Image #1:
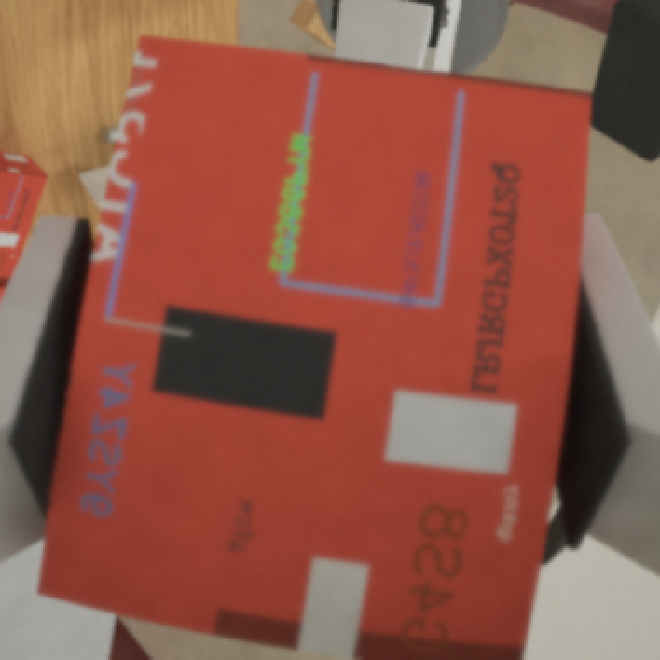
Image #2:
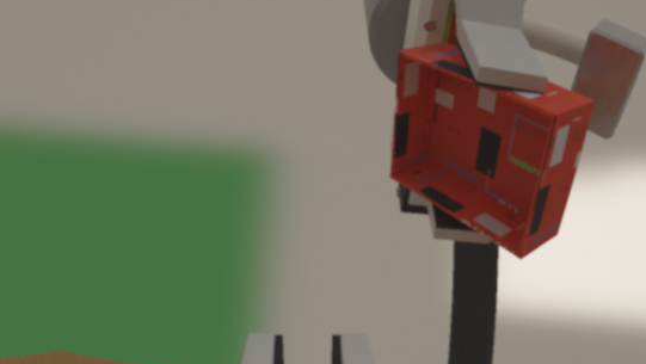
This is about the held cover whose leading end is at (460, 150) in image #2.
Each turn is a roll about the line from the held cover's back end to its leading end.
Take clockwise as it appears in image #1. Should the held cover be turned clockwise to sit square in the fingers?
No
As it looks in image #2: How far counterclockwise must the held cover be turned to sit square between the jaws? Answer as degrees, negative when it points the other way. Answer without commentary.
-8.6
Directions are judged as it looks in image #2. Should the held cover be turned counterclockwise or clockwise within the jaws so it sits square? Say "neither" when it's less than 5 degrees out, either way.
Clockwise
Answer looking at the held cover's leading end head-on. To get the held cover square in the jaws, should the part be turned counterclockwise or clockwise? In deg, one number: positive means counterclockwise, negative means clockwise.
-8.6
